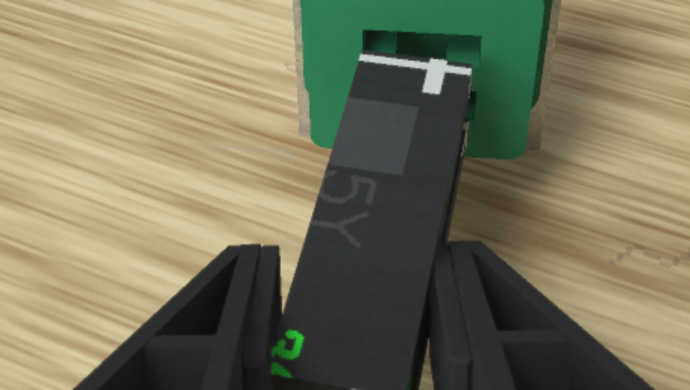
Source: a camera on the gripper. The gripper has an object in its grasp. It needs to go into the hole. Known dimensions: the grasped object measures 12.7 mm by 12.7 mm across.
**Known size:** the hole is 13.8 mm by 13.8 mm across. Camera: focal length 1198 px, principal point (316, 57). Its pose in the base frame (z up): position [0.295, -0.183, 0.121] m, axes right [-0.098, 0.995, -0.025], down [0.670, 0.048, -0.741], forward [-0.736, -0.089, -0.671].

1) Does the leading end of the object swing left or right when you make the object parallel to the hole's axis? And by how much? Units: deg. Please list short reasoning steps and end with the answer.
Leading end at (415, 96)
30 mm back along its center line: (364, 306)
If it were straight, that would be at (401, 306)
The difference has a component of 36.8 px left
At about 10.11 px/mm, that's 36.8 / 10.11 = 3.6 mm
Its rear end leans asin(3.6 / 30) = 7° that way, so its leading end points right
=> left, 7°
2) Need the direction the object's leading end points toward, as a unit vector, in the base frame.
[-0.99, 0.13, 0.02]
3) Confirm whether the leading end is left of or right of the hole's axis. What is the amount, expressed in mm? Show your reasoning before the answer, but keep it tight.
Leading end at (415, 96), hole at (420, 76)
Gap along the axis ≈ 3.4 mm
Pushed straight in, it lands at (417, 76)
Its miss has a component of 2.7 px left
Scale that way ≈ 8.42 px/mm
Offset = 2.7 / 8.42 = 0.3 mm
=> left, 0.3 mm
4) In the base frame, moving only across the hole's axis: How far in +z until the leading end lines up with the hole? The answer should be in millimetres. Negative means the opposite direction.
0.0
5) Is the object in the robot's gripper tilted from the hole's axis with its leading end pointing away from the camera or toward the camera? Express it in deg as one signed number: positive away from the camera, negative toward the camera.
-1
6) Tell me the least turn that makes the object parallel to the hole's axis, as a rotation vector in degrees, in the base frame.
[0, -1, 7]
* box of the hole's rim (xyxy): [362, 29, 481, 120]
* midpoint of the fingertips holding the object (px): (355, 301)
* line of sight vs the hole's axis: 43°
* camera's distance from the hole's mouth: 14.3 cm
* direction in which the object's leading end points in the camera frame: [0.23, -0.67, 0.70]
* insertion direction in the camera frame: [0.11, -0.67, 0.74]
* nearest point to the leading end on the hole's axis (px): (418, 96)
